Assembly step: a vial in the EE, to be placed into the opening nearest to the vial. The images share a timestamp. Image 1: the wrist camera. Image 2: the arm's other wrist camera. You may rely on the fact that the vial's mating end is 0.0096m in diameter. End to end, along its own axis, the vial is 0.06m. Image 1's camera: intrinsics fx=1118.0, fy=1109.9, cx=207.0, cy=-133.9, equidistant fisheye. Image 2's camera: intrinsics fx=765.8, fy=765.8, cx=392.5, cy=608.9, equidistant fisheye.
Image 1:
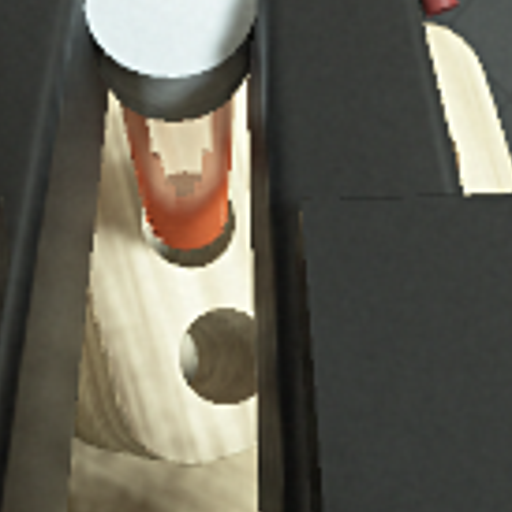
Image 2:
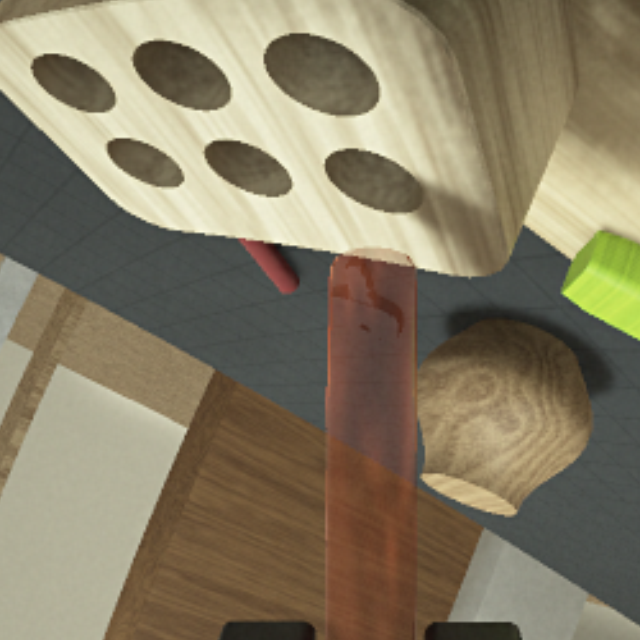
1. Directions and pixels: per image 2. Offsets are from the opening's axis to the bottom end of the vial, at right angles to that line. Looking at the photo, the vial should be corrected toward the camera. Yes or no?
No
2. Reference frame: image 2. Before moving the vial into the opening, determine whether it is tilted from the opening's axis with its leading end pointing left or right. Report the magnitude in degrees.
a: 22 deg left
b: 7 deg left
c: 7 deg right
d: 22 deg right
a
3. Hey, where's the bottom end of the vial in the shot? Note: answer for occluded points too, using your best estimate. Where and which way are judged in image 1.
(186, 212)
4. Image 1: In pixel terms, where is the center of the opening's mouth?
(189, 219)
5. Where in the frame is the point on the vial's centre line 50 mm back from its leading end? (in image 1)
(174, 54)
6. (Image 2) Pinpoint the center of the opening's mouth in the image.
(373, 182)
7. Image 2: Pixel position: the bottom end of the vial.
(373, 262)
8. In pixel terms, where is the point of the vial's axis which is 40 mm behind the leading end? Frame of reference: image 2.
(370, 625)
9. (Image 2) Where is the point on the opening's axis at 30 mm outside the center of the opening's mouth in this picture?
(268, 402)
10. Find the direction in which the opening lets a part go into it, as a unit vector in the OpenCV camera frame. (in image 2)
[0.37, -0.93, 0.04]
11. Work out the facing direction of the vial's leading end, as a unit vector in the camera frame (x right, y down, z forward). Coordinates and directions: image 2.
[0.01, -1.00, -0.04]
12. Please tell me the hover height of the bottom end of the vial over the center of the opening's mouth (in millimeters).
10.8 mm
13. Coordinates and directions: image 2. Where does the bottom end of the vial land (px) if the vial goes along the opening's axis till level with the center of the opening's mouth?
(408, 189)
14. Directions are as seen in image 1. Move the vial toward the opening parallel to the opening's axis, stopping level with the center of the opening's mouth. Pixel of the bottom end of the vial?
(155, 224)
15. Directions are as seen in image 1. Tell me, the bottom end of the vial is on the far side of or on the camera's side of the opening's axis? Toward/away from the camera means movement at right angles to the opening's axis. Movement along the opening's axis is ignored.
camera's side
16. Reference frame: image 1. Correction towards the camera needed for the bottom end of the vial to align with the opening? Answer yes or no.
no
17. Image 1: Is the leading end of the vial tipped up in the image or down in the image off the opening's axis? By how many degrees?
down, 13 deg
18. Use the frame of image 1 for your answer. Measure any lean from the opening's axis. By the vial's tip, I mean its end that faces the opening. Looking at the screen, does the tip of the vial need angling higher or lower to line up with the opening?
Higher
